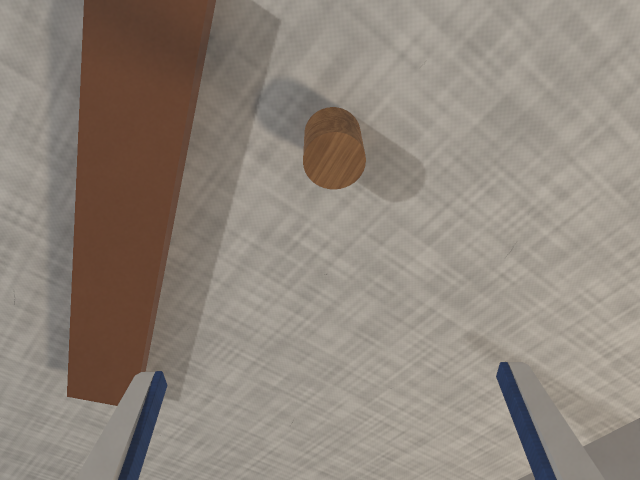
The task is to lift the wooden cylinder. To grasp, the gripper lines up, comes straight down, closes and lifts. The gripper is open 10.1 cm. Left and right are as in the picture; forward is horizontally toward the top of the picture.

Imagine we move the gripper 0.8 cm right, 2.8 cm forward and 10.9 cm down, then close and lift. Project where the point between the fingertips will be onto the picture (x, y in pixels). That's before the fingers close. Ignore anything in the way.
[342, 140]

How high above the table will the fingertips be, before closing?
1.7 cm

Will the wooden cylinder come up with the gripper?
Yes

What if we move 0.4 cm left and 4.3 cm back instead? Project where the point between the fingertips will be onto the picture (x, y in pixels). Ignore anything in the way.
[318, 451]

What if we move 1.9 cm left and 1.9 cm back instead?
[270, 410]

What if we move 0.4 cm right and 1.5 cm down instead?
[341, 336]
